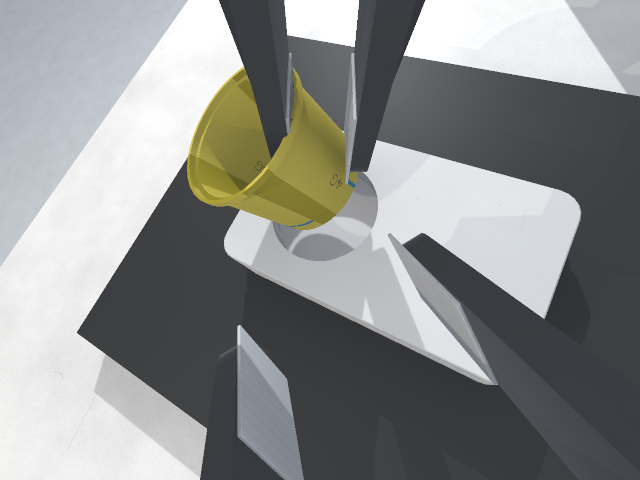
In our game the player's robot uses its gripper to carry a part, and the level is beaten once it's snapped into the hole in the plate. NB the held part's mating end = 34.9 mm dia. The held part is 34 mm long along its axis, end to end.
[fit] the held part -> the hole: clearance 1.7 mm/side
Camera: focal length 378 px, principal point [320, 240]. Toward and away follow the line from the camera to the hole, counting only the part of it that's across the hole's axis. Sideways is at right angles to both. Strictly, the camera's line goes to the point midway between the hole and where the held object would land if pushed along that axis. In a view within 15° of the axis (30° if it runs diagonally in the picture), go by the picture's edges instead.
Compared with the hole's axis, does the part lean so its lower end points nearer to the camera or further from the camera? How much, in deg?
10 degrees nearer
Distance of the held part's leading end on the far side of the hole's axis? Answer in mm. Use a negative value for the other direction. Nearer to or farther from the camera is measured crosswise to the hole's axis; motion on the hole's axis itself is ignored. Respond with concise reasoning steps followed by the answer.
Lower end at [314, 180], hole at [323, 208]
Gap along the axis ≈ 9.8 mm
Pushed straight in, it lands at [321, 193]
Its miss has a component of 13.7 px further from the camera
Scale that way ≈ 2.45 px/mm
Offset = 13.7 / 2.45 = 5.6 mm
=> 5.6
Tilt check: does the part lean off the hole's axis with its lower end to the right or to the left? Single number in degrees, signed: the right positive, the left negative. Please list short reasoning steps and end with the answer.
Lower end at [314, 180]
30 mm back along its center line: [246, 135]
If it were straight, that would be at [282, 124]
The difference has a component of 37.2 px to the left
At about 3.74 px/mm, that's 37.2 / 3.74 = 9.9 mm
Its upper end leans asin(9.9 / 30) = 19° that way, so its lower end points to the right
=> 19
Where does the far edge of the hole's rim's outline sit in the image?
[300, 170]
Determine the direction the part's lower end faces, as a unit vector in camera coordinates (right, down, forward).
[0.60, 0.29, 0.74]
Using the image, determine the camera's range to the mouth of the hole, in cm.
13.3 cm
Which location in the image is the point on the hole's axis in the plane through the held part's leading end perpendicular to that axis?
[315, 196]
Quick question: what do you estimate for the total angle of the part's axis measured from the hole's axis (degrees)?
22
